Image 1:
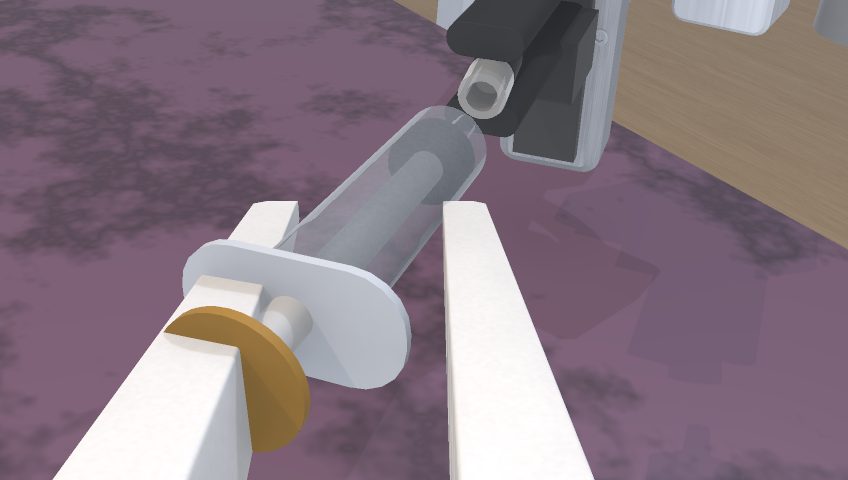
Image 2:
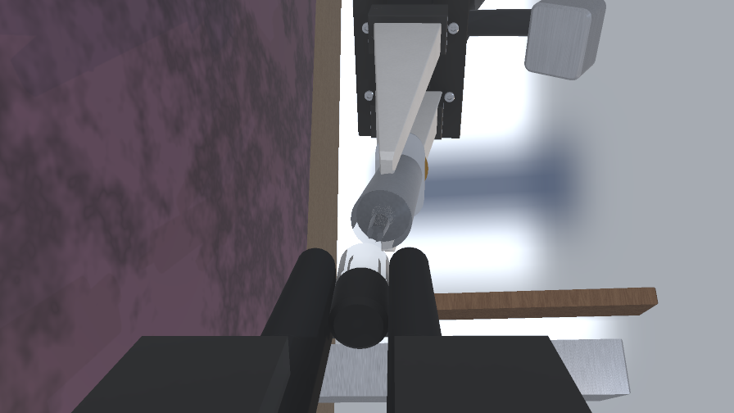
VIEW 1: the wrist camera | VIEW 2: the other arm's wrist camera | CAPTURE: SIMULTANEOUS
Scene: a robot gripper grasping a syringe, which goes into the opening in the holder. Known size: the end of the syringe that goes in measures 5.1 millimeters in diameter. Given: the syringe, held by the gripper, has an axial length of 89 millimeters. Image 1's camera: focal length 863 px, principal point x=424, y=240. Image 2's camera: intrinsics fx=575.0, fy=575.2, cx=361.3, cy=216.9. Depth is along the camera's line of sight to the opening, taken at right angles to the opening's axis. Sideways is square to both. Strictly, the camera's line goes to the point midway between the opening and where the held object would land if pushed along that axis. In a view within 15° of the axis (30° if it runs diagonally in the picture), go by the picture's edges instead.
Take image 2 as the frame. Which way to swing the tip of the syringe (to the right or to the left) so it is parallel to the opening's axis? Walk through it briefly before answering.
Tip at x=375, y=234
50 mm back along its center line: x=394, y=190
If it were straight, that would be at x=379, y=173
The difference has a component of 16.0 px to the right
At about 3.09 px/mm, that's 16.0 / 3.09 = 5.2 mm
Its back end leans asin(5.2 / 50) = 6° that way, so its tip points to the left
=> Right

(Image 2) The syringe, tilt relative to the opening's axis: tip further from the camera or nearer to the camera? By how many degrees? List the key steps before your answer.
Tip at x=375, y=234
50 mm back along its center line: x=394, y=190
If it were straight, that would be at x=379, y=173
The difference has a component of 14.3 px further from the camera
At about 2.95 px/mm, that's 14.3 / 2.95 = 4.8 mm
Its back end leans asin(4.8 / 50) = 6° that way, so its tip points nearer to the camera
=> 6 degrees nearer

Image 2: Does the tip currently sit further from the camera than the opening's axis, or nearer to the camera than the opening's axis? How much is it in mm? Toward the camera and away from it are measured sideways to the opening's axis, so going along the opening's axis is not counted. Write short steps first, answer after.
Image 2: tip at x=375, y=234, opening at x=364, y=265
Image 1: tip at x=465, y=124, opening at x=481, y=96
Let g be the gap along the axis, d the offset away from image 2's camera, and s the offset to the right in image 2
s ≈ 1.8 mm
In image 2 it looks 7.9 mm out along the axis: 0.44 g - 0.9 d + 0.02 s = 7.9
In image 1 it looks 6.3 mm out along the axis: 0.45 g + 0.39 d - 0.8 s = 6.3
Solving: g = 17.4 mm, d = -0.2 mm
=> 0.2 mm nearer
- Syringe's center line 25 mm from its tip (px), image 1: x=422, y=171
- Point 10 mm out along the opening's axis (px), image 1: x=472, y=116
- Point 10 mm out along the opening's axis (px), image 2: x=366, y=246
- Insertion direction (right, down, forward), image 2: [-0.05, 0.36, -0.93]
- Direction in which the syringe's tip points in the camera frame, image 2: [-0.14, 0.26, -0.96]
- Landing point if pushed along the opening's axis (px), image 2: x=373, y=265
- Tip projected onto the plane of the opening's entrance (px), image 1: x=482, y=88

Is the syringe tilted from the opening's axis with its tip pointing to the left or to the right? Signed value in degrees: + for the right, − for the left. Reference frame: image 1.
8

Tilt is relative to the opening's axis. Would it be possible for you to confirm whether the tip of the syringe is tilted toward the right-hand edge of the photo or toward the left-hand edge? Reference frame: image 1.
It is tilted toward the right-hand edge.
